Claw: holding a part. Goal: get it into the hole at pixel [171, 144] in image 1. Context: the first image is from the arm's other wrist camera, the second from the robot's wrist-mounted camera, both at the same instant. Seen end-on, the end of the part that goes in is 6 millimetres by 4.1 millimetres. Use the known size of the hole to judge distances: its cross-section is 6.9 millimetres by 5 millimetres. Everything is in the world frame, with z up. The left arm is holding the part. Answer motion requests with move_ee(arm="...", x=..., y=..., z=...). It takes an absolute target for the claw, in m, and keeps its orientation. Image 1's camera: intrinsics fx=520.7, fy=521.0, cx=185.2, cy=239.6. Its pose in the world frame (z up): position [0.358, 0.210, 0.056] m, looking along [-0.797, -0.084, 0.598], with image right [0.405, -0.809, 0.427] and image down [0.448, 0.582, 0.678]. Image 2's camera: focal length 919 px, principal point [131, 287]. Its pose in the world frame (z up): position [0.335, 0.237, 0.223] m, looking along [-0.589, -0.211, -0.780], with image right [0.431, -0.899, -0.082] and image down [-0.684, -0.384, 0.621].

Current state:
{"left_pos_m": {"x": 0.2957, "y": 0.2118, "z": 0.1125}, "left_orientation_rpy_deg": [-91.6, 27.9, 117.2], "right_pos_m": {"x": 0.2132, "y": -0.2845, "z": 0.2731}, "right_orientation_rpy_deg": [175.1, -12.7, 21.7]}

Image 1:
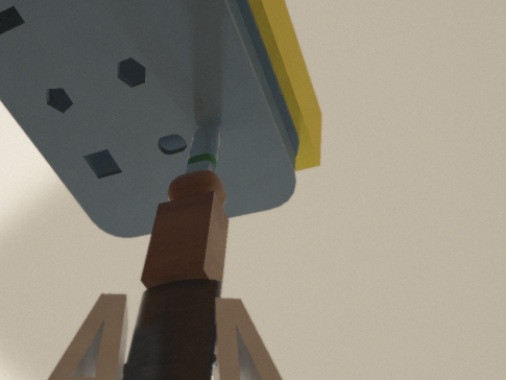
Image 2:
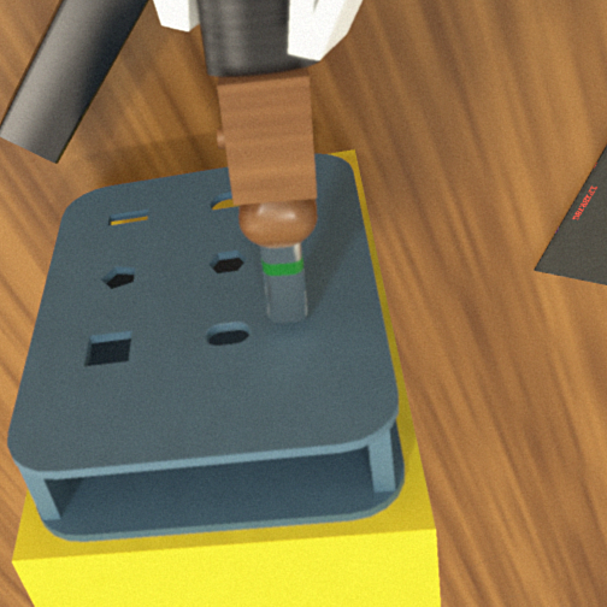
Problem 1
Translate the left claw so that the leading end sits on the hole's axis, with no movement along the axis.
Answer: move_ee(arm="left", x=0.2895, y=0.2195, z=0.1134)

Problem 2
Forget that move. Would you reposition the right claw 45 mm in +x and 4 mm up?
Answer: move_ee(arm="right", x=0.2582, y=-0.2845, z=0.2771)
